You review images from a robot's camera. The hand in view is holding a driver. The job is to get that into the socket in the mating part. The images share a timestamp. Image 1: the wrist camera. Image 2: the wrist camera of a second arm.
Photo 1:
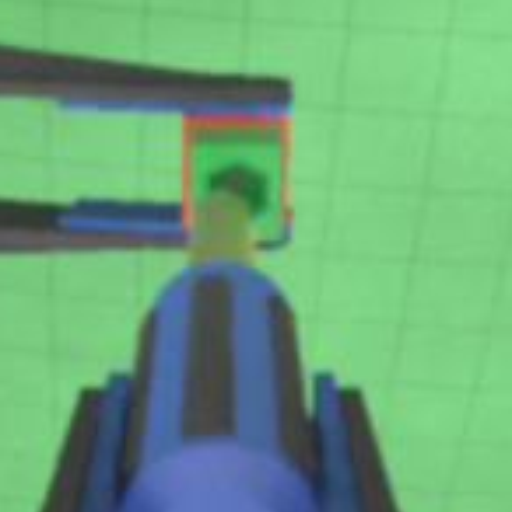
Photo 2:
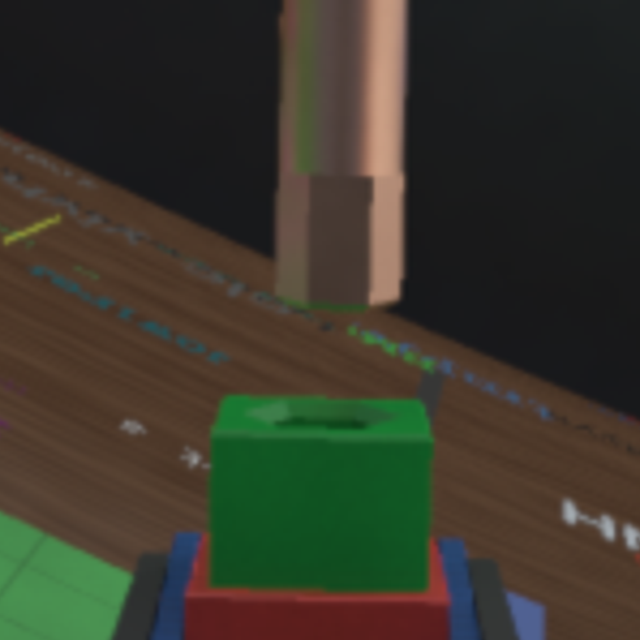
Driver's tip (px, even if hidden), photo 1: (221, 215)
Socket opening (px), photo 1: (235, 192)
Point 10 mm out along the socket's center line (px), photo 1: (236, 211)
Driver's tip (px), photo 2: (337, 304)
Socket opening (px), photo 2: (322, 414)
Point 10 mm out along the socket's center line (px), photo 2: (325, 286)
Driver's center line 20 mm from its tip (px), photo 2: (343, 38)
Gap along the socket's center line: 8.9 mm
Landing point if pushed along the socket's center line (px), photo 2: (334, 420)
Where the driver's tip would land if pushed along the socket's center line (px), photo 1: (221, 198)
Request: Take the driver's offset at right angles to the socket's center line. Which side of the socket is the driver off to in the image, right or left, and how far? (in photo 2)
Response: Right, 1.0 mm
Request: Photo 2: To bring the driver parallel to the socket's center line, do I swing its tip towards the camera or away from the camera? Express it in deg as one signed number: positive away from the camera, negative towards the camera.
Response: 0
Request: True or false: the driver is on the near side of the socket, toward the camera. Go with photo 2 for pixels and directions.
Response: True
